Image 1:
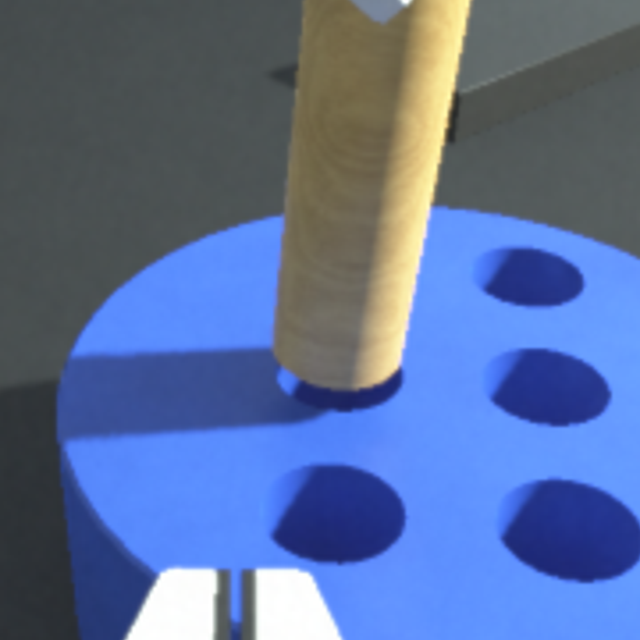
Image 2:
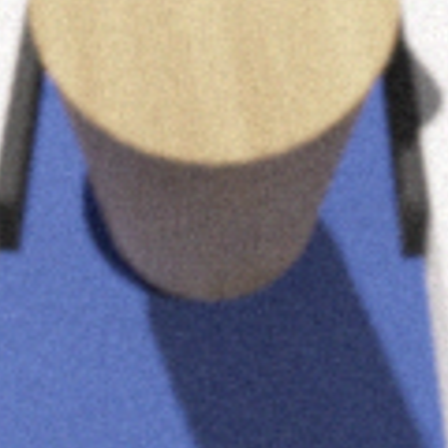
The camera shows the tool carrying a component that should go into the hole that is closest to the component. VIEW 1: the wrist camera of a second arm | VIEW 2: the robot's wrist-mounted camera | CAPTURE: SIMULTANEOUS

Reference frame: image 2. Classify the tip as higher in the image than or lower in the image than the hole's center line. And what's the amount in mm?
lower, 1 mm
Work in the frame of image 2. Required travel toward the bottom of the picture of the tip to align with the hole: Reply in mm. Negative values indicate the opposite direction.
-1
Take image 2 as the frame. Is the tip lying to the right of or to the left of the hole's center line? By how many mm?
right, 4 mm
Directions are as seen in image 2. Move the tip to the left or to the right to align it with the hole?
left
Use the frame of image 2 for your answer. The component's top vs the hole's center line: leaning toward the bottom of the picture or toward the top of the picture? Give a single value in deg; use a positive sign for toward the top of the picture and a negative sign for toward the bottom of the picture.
4
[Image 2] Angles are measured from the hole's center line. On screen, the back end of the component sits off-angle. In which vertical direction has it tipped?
Up
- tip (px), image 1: [336, 347]
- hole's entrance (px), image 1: [339, 372]
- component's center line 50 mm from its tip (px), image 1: [365, 142]
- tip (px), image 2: [211, 195]
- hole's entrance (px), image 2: [183, 197]
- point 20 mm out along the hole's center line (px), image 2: [176, 183]
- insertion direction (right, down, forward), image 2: [0.01, 0.33, 0.94]
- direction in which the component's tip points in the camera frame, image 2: [-0.03, 0.39, 0.92]
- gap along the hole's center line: 10 mm
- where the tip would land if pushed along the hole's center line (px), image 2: [213, 201]
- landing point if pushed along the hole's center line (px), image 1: [333, 382]
